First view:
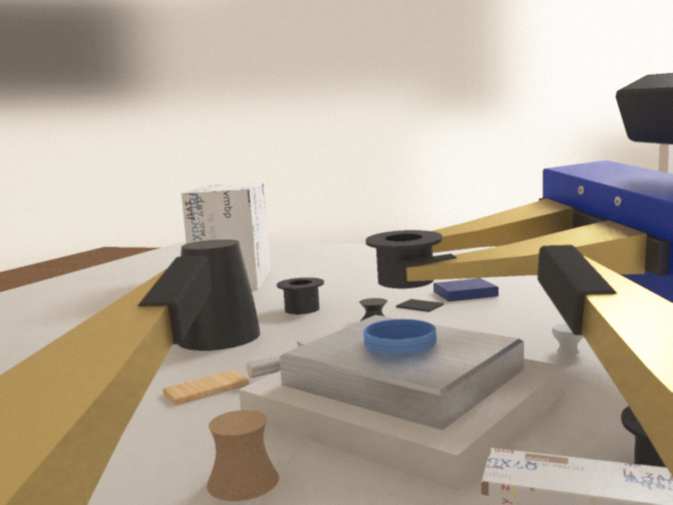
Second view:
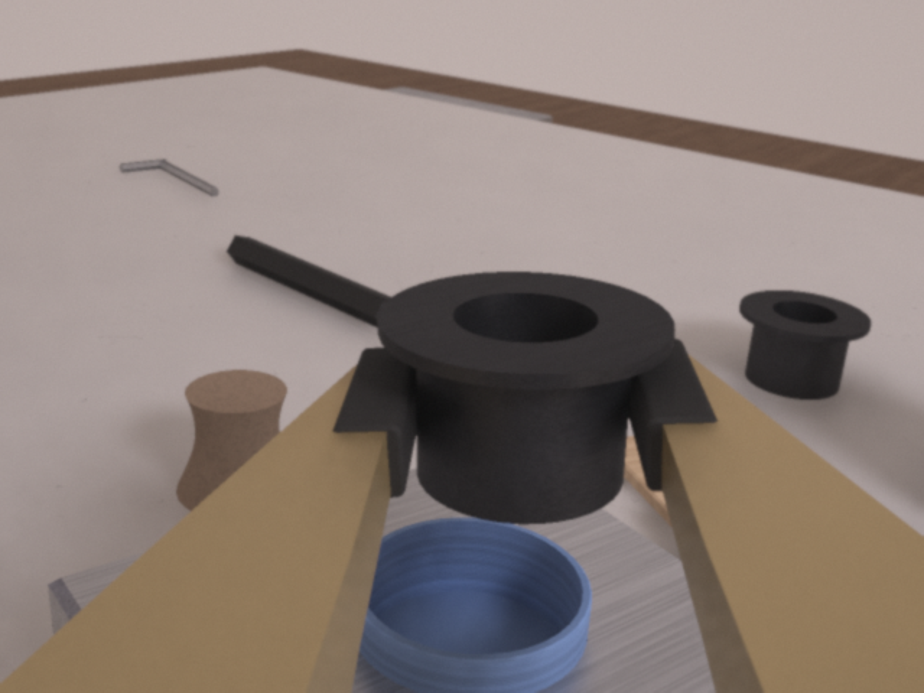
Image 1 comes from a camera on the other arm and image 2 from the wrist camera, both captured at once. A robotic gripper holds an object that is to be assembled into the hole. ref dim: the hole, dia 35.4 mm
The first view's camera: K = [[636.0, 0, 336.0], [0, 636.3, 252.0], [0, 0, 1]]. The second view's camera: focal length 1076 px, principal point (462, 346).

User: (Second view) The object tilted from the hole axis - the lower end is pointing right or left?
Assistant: right

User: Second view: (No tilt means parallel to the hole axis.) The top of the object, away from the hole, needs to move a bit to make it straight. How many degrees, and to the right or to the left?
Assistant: 2.6° to the right

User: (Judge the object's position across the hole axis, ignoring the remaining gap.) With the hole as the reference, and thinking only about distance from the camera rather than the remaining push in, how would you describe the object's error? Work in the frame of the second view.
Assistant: Closer to the camera than the target

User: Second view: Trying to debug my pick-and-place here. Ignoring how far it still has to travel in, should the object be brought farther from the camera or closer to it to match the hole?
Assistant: Farther

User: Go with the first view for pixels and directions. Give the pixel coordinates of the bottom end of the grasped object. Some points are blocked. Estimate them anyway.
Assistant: (405, 281)

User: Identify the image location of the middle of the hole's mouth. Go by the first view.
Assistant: (399, 328)

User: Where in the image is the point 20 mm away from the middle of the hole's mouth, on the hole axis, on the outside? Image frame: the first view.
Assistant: (398, 292)

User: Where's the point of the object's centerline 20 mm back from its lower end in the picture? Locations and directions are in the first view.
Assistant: (403, 244)

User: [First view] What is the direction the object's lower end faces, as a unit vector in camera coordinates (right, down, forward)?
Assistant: [0.07, 0.97, 0.22]

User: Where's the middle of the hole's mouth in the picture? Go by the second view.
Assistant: (471, 581)

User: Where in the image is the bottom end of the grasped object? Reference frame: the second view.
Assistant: (519, 470)

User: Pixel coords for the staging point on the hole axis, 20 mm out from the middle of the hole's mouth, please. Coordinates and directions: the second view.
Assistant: (479, 471)

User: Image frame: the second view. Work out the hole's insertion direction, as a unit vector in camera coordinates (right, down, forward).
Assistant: [-0.06, 0.92, 0.39]

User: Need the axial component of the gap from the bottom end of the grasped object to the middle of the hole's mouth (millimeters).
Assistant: 24.1 mm

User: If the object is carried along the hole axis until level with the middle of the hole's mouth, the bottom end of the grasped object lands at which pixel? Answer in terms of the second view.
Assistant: (507, 607)

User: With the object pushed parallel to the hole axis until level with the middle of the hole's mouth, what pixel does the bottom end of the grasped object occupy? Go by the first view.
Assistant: (407, 324)
